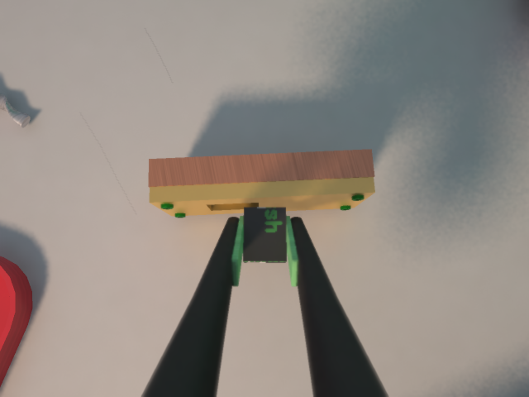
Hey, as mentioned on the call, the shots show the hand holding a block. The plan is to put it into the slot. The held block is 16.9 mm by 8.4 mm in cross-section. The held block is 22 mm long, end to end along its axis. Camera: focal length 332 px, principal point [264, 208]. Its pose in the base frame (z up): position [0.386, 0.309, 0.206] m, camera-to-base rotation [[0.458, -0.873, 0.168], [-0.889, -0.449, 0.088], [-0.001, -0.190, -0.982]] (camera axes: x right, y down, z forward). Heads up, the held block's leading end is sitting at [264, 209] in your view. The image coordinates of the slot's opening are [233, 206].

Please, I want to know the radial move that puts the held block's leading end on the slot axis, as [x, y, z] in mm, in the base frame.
[-6.8, 11.8, -9.4]
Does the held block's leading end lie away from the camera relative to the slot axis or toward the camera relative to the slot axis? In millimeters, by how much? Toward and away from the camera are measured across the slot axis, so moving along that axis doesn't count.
Toward, 10.0 mm
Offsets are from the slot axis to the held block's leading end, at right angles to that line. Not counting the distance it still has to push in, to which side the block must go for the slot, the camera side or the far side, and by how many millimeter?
To the far side, 10.0 mm.
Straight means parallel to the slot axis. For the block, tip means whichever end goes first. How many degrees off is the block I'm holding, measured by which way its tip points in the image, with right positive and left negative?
3°
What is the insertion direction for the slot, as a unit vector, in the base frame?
[0.87, 0.50, 0.00]
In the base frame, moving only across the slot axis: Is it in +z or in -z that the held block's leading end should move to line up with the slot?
-z
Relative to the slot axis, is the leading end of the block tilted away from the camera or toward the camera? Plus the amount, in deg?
Away, 2°
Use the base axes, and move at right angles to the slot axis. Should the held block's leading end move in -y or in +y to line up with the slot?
+y
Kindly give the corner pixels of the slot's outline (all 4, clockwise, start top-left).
[206, 204], [258, 202], [259, 208], [211, 210]
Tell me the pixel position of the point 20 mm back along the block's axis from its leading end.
[264, 258]
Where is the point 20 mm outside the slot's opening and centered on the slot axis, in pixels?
[235, 252]
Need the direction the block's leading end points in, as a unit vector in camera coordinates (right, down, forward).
[0.00, -0.97, 0.23]
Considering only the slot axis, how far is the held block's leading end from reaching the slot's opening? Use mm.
3.6 mm
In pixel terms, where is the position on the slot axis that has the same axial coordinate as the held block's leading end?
[234, 214]
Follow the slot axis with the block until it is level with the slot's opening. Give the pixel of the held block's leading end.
[264, 200]
